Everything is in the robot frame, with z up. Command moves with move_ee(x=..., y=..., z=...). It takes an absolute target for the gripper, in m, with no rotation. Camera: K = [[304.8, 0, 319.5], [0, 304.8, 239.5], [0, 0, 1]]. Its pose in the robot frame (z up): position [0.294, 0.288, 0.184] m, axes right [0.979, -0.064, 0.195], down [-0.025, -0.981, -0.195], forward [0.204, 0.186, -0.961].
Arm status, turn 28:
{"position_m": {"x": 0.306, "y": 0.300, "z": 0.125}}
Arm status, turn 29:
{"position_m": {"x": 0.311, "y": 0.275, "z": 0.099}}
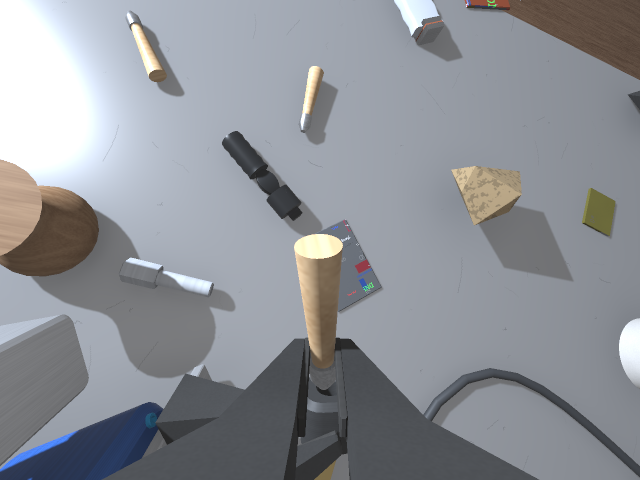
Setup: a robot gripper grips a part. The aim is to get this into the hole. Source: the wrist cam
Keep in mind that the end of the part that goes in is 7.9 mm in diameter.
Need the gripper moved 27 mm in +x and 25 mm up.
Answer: move_ee(x=0.338, y=0.275, z=0.124)

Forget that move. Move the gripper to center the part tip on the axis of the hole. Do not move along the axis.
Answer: move_ee(x=0.315, y=0.278, z=0.090)
